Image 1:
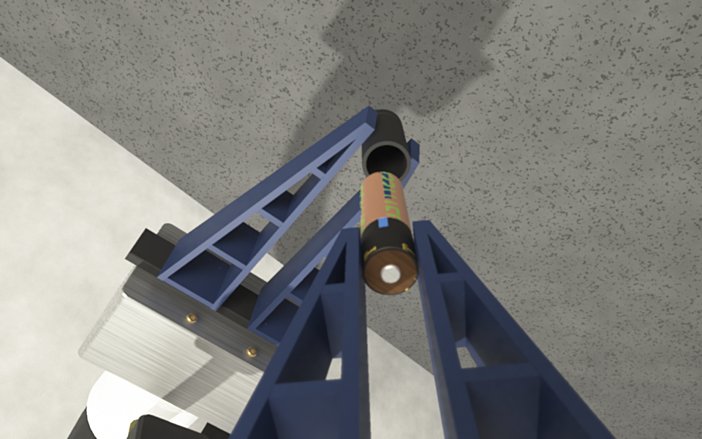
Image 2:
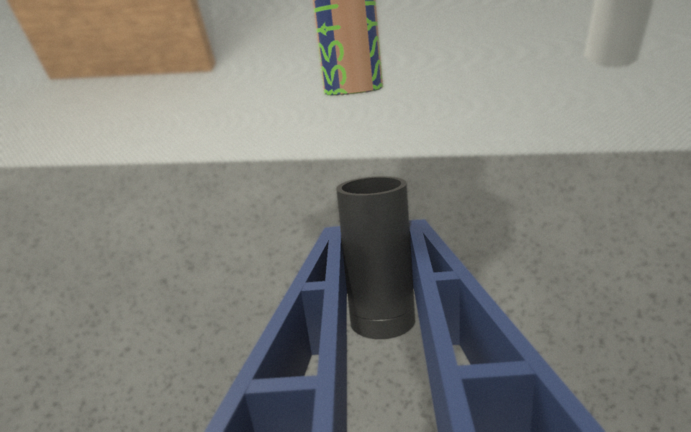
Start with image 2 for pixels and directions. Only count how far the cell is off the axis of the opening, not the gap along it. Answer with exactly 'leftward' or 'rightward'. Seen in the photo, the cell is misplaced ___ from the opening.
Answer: leftward
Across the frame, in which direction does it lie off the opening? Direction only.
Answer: left
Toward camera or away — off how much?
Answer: 2 mm toward the camera.
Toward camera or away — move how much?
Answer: 2 mm away from the camera.
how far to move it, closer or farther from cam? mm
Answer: farther, 2 mm
